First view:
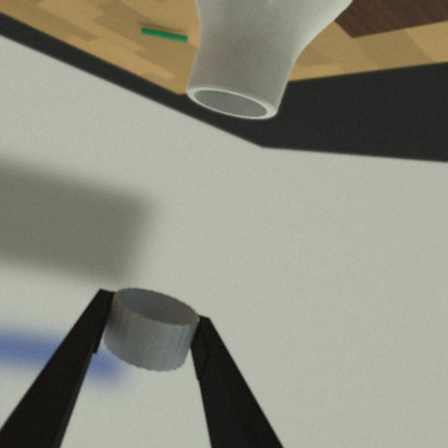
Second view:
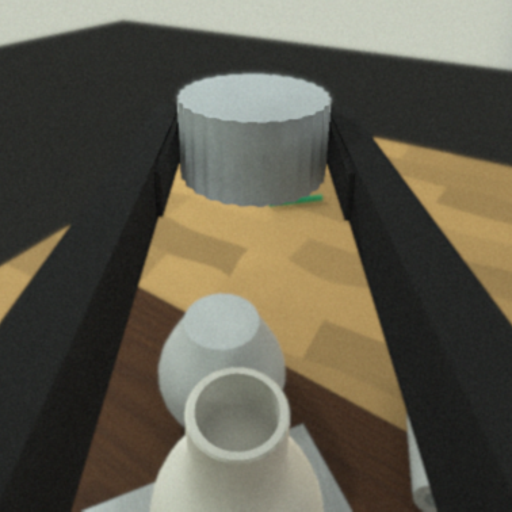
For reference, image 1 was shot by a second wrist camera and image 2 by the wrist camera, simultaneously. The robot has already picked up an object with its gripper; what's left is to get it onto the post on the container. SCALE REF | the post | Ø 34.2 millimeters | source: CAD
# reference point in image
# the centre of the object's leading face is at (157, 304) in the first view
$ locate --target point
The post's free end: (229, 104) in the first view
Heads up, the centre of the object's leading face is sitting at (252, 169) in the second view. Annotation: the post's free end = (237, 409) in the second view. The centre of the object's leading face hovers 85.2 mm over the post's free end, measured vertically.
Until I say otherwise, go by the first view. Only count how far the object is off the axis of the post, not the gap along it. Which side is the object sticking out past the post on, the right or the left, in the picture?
left
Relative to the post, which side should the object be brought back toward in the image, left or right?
Right
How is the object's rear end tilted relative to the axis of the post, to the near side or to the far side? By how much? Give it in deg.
0 degrees
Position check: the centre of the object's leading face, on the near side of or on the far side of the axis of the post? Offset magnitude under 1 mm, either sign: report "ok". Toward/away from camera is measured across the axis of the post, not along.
far side
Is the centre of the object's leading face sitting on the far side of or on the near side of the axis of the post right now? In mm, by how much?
far side, 4 mm
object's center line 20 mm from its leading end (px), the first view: (145, 343)
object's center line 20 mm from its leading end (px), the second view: (253, 100)
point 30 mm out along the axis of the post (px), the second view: (237, 337)
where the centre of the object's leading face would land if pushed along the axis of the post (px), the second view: (249, 397)
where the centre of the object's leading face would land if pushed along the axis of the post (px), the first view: (217, 104)
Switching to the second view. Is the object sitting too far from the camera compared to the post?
Yes
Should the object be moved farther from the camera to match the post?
No
